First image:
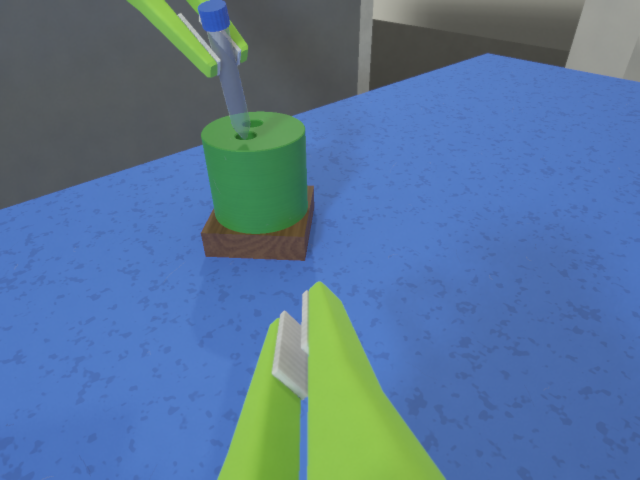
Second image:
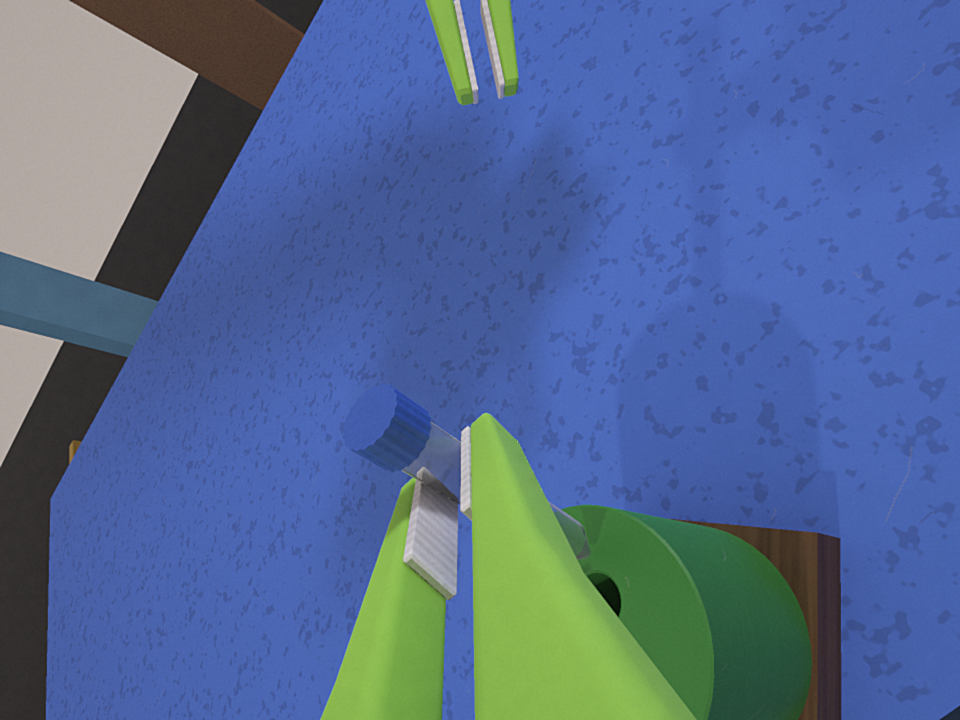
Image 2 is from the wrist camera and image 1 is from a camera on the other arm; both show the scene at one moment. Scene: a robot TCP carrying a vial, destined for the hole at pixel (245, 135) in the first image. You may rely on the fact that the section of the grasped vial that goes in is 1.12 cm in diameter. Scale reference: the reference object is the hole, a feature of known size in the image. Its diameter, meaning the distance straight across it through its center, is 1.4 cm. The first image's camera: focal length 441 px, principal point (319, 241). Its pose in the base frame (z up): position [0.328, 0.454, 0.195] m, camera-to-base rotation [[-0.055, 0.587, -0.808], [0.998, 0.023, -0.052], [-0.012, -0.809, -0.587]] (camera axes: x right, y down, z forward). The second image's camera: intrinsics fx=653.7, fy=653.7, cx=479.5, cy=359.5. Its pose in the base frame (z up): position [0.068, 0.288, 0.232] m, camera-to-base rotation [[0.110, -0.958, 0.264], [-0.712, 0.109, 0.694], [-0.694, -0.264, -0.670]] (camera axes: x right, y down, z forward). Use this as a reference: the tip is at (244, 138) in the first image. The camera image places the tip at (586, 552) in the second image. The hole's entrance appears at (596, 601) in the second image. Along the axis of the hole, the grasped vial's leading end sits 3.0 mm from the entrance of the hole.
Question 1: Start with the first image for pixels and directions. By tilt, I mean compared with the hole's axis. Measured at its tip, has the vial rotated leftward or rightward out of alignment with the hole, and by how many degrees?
Rightward, 6.2°

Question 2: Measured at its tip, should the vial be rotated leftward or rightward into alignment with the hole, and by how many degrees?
Leftward, 6.2°

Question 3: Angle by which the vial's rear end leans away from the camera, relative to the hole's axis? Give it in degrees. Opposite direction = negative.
-13.5

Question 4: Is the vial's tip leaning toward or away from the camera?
It's leaning away from the camera.

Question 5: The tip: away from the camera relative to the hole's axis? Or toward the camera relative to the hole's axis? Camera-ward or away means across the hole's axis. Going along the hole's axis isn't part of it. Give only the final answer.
toward

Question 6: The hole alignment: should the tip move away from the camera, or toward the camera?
away
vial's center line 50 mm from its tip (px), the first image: (226, 62)
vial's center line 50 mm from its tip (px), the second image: (467, 478)
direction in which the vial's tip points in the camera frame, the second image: [0.61, 0.50, 0.62]
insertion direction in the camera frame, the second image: [0.69, 0.26, 0.67]
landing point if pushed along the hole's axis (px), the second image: (592, 553)
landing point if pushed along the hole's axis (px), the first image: (245, 142)

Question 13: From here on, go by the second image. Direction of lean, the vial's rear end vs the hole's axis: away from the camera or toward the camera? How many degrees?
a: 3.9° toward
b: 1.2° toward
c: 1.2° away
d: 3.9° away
a

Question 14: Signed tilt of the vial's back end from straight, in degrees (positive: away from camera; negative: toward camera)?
-3.9°

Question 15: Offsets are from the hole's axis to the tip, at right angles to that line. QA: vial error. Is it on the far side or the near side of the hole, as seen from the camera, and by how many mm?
Far side, 1.3 mm
